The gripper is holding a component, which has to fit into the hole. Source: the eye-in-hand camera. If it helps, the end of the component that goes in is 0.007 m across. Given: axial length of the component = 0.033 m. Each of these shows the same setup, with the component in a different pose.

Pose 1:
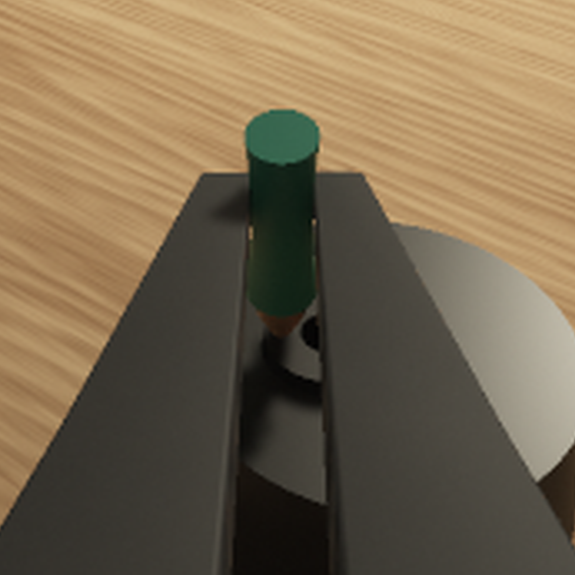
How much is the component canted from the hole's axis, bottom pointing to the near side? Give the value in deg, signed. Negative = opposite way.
-12

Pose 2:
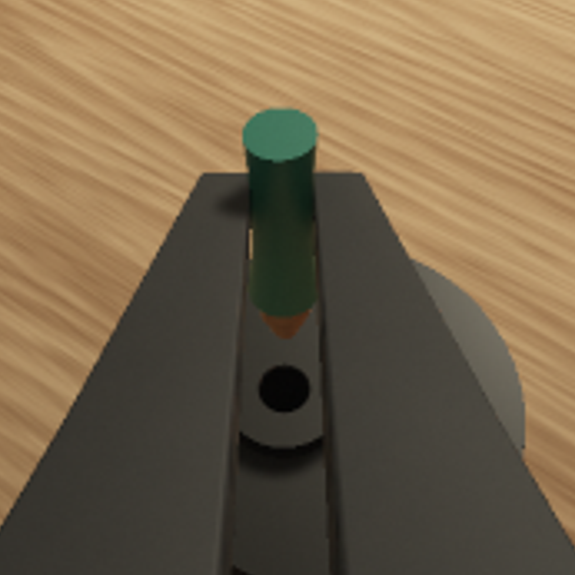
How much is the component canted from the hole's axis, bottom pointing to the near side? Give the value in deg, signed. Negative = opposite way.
2
